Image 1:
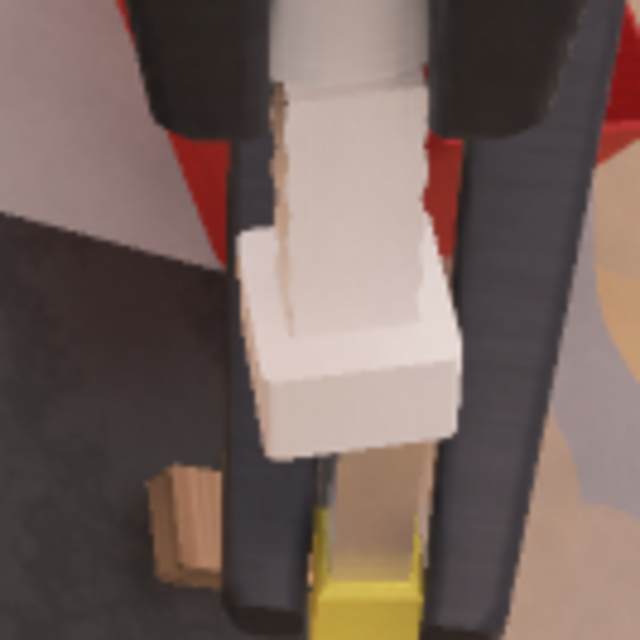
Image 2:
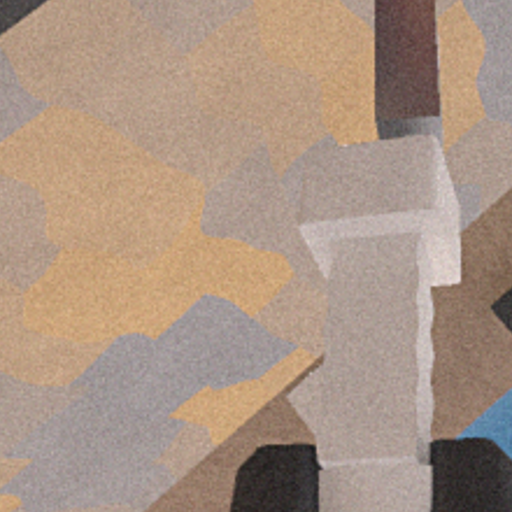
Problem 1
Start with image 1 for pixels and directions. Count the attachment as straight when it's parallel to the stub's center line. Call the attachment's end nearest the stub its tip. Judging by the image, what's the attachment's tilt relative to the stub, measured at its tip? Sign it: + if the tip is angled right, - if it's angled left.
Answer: 2°
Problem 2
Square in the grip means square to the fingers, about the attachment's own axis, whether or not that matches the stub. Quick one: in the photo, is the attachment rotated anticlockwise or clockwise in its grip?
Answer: It's rotated anticlockwise in its grip.
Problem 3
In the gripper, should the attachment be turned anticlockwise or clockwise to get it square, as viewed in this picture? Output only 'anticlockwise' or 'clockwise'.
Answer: clockwise
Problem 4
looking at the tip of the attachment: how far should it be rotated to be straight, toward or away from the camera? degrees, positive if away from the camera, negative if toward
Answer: +4°
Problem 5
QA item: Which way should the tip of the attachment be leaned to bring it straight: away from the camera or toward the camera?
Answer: The tip should be leaned 4° away from the camera.
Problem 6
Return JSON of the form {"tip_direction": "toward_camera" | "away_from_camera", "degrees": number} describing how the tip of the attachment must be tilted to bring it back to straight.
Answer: {"tip_direction": "away_from_camera", "degrees": 4}
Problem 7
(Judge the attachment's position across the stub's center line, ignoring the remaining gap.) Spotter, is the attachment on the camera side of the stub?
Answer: Yes
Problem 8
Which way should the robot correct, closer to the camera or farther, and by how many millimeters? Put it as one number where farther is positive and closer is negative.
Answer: +3 mm
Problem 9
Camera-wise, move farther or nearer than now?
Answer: Farther
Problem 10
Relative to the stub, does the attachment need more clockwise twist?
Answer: Yes.
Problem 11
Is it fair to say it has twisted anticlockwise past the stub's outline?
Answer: Yes
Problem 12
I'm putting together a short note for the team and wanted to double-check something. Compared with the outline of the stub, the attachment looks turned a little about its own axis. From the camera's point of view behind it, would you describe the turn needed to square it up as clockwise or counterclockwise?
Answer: Clockwise
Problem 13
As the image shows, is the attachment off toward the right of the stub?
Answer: No
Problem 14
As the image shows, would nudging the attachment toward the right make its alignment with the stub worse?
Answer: No
